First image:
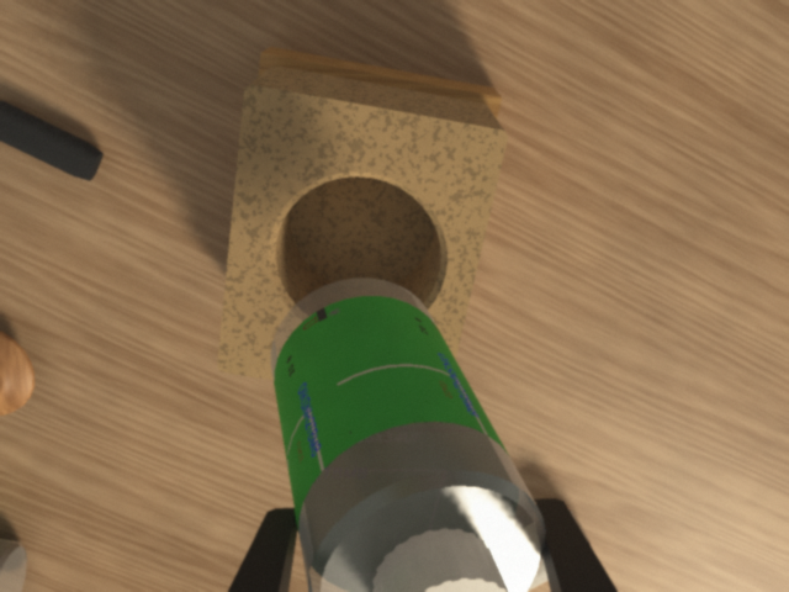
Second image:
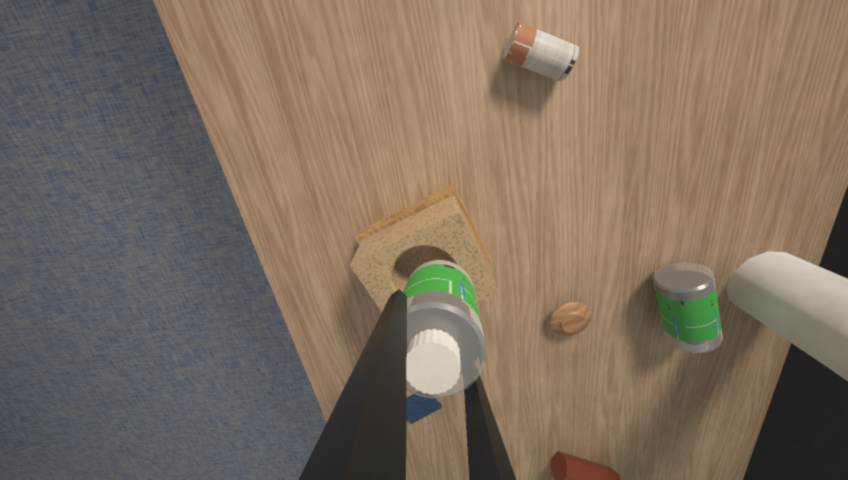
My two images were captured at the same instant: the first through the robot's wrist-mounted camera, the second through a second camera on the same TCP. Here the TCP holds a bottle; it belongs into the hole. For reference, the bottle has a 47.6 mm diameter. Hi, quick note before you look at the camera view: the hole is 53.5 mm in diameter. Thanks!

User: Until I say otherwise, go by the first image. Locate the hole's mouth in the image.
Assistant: [358, 259]
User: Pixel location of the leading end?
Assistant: [354, 350]
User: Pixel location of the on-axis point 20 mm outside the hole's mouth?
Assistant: [355, 283]
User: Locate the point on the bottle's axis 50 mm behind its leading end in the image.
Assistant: [393, 463]
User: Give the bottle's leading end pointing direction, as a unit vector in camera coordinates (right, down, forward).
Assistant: [-0.23, -0.46, 0.86]
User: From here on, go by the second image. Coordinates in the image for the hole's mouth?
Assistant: [424, 277]
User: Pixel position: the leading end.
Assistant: [439, 292]
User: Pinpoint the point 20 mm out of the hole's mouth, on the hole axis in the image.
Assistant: [424, 290]
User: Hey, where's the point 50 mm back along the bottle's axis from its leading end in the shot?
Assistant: [436, 322]
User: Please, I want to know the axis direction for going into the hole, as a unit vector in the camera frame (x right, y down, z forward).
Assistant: [0.00, -0.40, 0.92]
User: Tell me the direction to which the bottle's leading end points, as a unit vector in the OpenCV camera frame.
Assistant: [0.07, -0.18, 0.98]
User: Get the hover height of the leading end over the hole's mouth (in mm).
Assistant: 36 mm
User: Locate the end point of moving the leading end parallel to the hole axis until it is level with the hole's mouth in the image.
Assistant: [438, 267]
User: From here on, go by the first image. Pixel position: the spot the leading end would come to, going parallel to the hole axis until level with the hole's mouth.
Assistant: [359, 299]
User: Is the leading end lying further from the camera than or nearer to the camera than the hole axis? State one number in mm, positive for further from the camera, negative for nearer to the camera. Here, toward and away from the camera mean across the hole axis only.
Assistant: 14
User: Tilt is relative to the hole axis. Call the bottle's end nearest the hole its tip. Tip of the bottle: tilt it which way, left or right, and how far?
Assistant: 13° to the right
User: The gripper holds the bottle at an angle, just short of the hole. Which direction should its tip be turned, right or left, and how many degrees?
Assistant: Right, 13 degrees
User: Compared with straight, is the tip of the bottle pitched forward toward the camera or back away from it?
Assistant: The tip is pitched forward toward the camera.
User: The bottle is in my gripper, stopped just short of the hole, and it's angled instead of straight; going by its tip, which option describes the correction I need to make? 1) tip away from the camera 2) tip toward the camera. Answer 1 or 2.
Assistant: 1
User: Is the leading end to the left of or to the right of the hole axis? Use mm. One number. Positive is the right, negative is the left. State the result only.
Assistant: 2
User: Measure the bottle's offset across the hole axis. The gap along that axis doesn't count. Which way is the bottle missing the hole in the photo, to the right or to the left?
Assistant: It's missing it to the right.
